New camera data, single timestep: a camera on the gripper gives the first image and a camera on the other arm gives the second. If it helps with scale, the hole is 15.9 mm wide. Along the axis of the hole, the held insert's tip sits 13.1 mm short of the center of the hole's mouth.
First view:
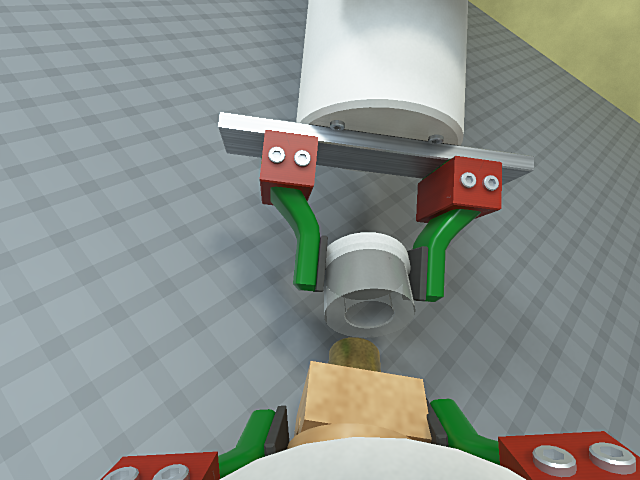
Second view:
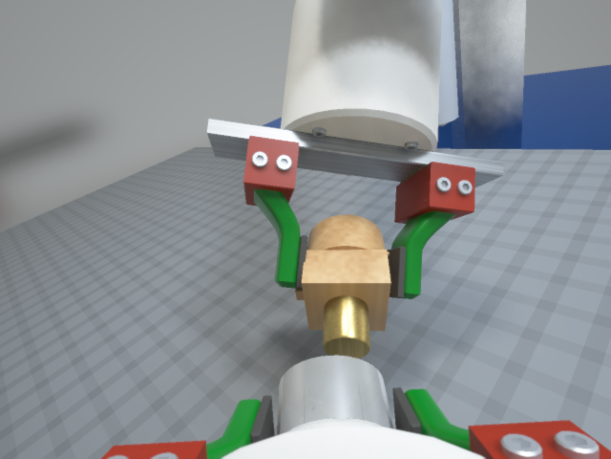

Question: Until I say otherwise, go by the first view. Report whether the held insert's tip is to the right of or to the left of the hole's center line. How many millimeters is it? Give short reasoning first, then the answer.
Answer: Leading end at (354, 352), hole at (369, 315)
Gap along the axis ≈ 13.1 mm
Pushed straight in, it lands at (351, 315)
Its miss has a component of 17.8 px to the left
Scale that way ≈ 3.04 px/mm
Offset = 17.8 / 3.04 = 5.9 mm
=> 5.9 mm left

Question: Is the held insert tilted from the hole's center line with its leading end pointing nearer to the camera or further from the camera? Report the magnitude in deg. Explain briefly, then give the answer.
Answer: If it were straight, the held insert would be seen about 64° from end-on
It's seen about 54° from end-on
Its back end leans 64 - 54 = 10° nearer to the camera, so its leading end points further from the camera
=> 10° further

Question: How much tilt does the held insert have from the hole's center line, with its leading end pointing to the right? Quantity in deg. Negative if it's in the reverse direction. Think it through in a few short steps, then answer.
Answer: Leading end at (354, 352)
20 mm back along its center line: (354, 416)
If it were straight, that would be at (359, 421)
The difference has a component of 4.3 px to the left
At about 3.77 px/mm, that's 4.3 / 3.77 = 1.1 mm
Its back end leans asin(1.1 / 20) = 3° that way, so its leading end points to the right
=> 3

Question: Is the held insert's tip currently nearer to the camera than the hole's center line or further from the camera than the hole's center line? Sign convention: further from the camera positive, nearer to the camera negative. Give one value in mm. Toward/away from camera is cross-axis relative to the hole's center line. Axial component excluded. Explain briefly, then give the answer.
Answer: The first view: leading end at (354, 352), hole at (369, 315)
The second view: leading end at (346, 349), hole at (331, 387)
Let g be the gap along the axis, d the offset away from the first view's camera, and s the offset to the right in the first view
s ≈ -5.8 mm
In the first view it looks 10.6 mm out along the axis: 0.85 g + 0.52 d + 0.01 s = 10.6
In the second view it looks 10.8 mm out along the axis: 0.86 g - 0.49 d + 0.15 s = 10.8
Solving: g = 13.1 mm, d = -0.9 mm
=> -0.9
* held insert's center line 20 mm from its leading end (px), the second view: (345, 297)
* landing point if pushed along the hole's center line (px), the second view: (351, 387)
